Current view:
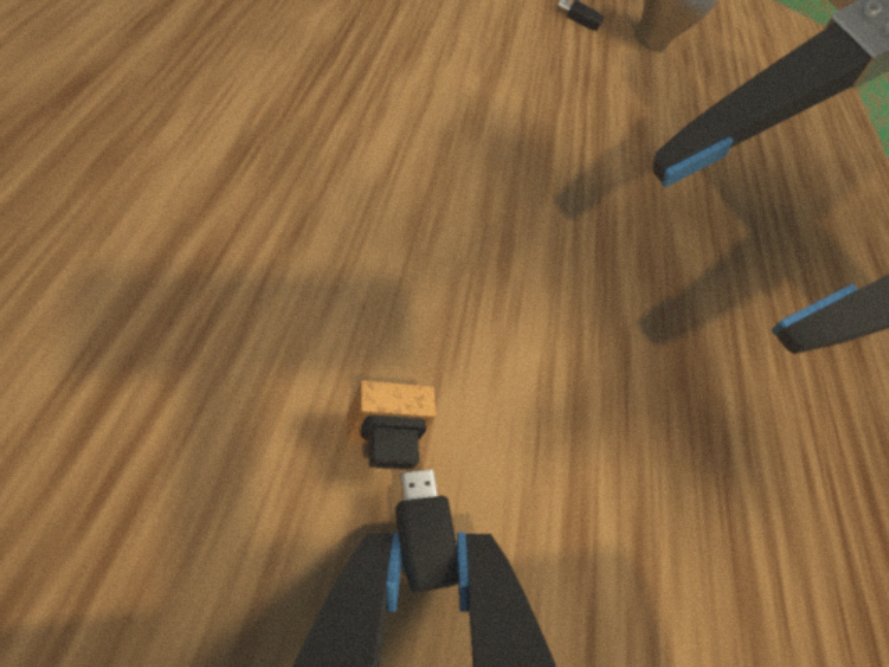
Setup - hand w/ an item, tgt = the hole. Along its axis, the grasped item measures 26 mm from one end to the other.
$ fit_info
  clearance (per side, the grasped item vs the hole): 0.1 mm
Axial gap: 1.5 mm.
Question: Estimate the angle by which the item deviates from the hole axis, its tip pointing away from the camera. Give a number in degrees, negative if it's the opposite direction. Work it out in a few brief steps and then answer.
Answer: If it were straight, the item would be seen about 71° from end-on
It's seen about 73° from end-on
Its tail end leans 73 - 71 = 2° further from the camera, so its tip points nearer to the camera
So: -2
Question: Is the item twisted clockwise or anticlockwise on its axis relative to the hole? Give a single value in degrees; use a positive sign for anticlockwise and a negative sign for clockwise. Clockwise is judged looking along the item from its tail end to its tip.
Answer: 8
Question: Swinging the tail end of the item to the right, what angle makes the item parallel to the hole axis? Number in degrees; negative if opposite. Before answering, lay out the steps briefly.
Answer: Tip at [416, 472]
20 mm back along its center line: [430, 560]
If it were straight, that would be at [421, 560]
The difference has a component of 9.4 px to the right
At about 4.58 px/mm, that's 9.4 / 4.58 = 2.1 mm
Its tail end leans asin(2.1 / 20) = 6° that way, so its tip points to the left
So: -6
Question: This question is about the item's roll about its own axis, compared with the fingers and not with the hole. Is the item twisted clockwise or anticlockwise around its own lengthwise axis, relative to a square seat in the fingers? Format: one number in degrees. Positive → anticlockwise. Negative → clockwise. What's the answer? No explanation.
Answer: -10
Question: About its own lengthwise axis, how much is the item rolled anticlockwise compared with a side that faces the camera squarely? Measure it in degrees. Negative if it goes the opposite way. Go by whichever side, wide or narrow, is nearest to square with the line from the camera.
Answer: -11
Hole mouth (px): [394, 465]
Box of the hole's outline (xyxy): [376, 462, 412, 467]
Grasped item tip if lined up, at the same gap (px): [394, 471]
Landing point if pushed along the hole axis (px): [416, 465]
